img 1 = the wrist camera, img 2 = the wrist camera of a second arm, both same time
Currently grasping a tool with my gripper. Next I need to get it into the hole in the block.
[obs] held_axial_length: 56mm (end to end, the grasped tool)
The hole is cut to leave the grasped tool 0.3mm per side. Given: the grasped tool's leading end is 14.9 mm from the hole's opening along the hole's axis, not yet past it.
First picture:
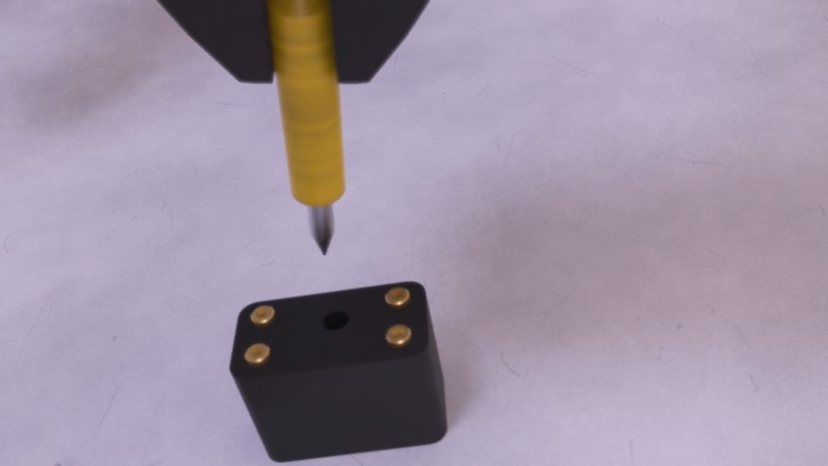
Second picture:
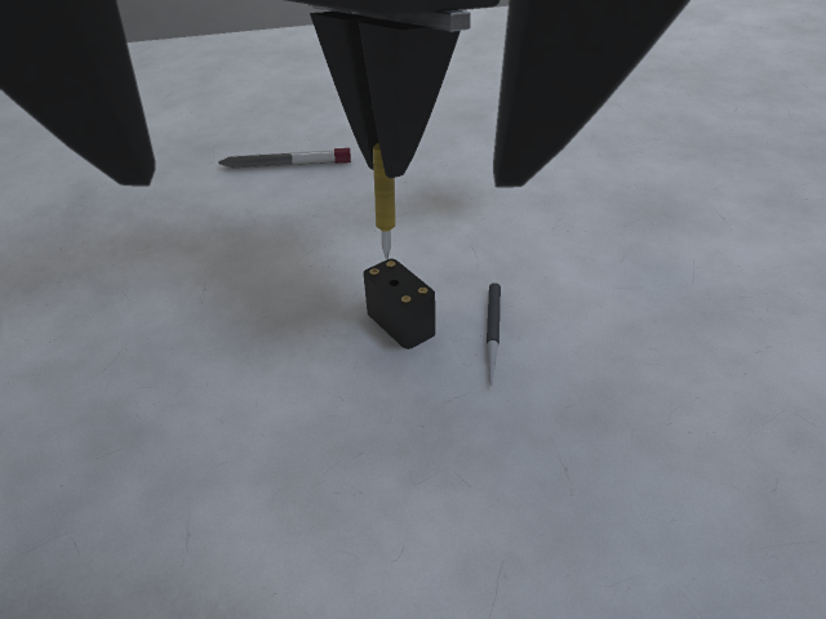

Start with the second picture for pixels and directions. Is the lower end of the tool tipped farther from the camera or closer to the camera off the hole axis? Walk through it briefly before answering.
If it were straight, the tool would be seen about 53° from end-on
It's seen about 65° from end-on
Its rear end leans 65 - 53 = 12° farther from the camera, so its lower end points closer to the camera
=> closer
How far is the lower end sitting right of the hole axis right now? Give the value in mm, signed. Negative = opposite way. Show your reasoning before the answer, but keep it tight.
Lower end at (386, 259), hole at (394, 283)
Gap along the axis ≈ 14.9 mm
Pushed straight in, it lands at (388, 284)
Its miss has a component of 5.5 px left
Scale that way ≈ 2.04 px/mm
Offset = 5.5 / 2.04 = 2.7 mm
=> -2.7
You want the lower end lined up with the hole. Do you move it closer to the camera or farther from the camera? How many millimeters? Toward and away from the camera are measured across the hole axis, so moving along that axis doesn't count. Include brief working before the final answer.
The second picture: lower end at (386, 259), hole at (394, 283)
The first picture: lower end at (324, 253), hole at (335, 320)
Let g be the gap along the axis, d the offset away from the second picture's camera, and s the offset to the right in the second picture
s ≈ -2.7 mm
In the second picture it looks 11.2 mm out along the axis: 0.77 g + 0.63 d = 11.2
In the first picture it looks 12.3 mm out along the axis: 0.72 g - 0.51 d - 0.48 s = 12.3
Solving: g = 14.9 mm, d = -0.5 mm
=> 0.5 mm farther
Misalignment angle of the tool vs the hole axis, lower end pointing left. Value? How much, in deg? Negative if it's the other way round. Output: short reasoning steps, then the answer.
Lower end at (386, 259)
30 mm back along its center line: (384, 200)
If it were straight, that would be at (383, 206)
The difference has a component of 2.3 px right
At about 2.21 px/mm, that's 2.3 / 2.21 = 1.0 mm
Its rear end leans asin(1.0 / 30) = 2° that way, so its lower end points left
=> +2
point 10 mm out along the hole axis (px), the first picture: (324, 283)
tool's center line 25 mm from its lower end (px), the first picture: (315, 154)
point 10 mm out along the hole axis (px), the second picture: (393, 267)
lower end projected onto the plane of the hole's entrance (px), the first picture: (341, 310)
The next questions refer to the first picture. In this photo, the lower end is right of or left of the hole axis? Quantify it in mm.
1.6 mm right
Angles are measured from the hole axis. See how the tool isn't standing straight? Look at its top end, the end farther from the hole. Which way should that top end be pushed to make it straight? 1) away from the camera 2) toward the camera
1
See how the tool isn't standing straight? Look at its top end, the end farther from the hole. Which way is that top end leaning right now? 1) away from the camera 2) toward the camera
2
